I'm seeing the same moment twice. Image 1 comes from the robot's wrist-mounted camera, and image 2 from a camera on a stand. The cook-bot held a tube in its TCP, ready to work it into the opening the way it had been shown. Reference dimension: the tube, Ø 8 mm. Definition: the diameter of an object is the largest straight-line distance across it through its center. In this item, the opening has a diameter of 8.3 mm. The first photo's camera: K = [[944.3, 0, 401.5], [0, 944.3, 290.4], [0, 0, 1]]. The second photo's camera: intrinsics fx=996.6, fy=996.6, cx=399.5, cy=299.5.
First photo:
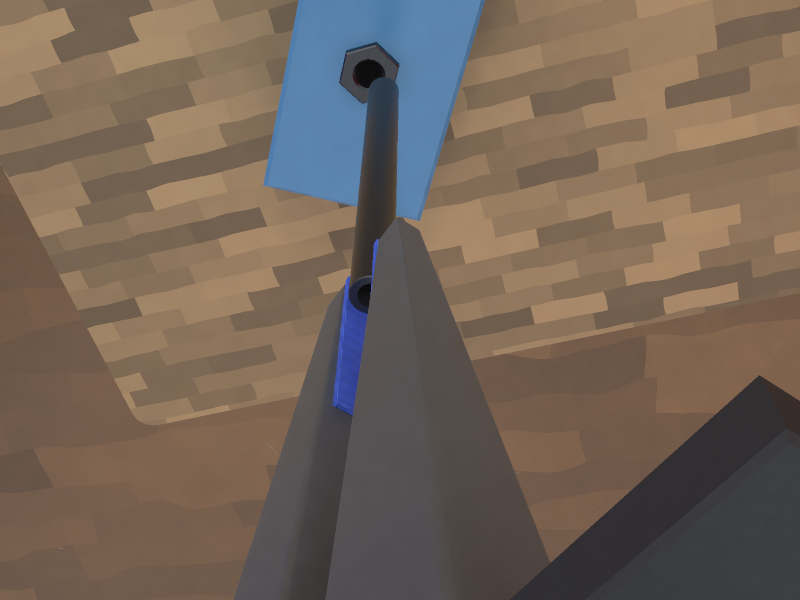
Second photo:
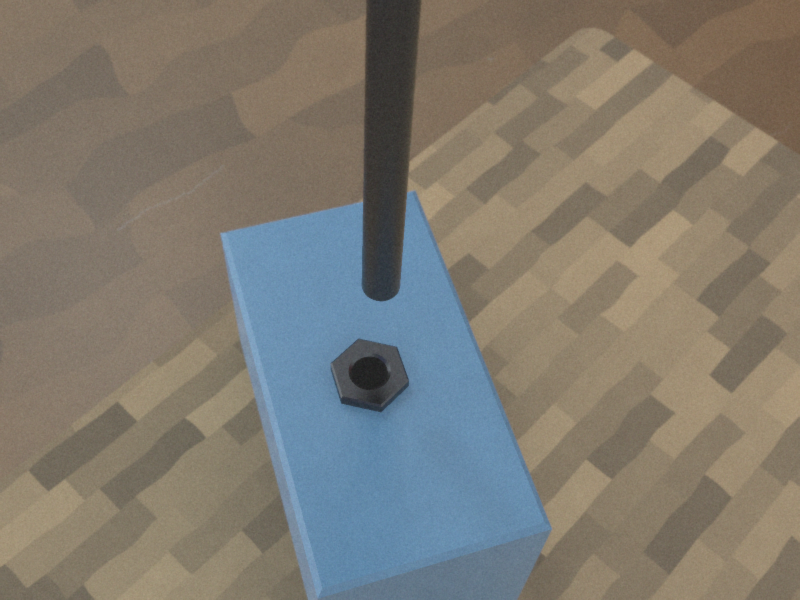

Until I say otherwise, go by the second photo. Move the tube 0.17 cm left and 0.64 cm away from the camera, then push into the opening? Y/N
No. That move goes the wrong way. Move the tube 0.17 cm left and 0.64 cm towards the camera. Then guide it straight in.
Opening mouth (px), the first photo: (369, 75)
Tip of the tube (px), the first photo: (383, 91)
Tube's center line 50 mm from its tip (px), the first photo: (378, 171)
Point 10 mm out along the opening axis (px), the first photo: (367, 87)
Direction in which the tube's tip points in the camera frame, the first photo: [0.01, -0.53, 0.85]
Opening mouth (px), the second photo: (369, 371)
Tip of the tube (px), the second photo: (380, 285)
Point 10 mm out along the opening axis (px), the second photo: (370, 349)
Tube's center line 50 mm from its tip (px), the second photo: (388, 119)
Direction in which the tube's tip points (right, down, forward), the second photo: [-0.04, 0.54, 0.84]
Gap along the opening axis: 2.59 cm
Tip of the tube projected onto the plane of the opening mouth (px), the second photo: (378, 346)
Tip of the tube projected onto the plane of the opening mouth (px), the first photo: (385, 60)
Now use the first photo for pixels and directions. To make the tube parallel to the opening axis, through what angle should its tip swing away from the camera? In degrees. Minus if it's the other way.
0
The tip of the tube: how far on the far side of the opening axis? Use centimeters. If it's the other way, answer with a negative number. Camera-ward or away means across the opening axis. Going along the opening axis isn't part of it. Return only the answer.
-0.49
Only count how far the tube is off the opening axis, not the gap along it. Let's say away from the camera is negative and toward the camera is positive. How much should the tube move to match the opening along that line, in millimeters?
-4.9 mm
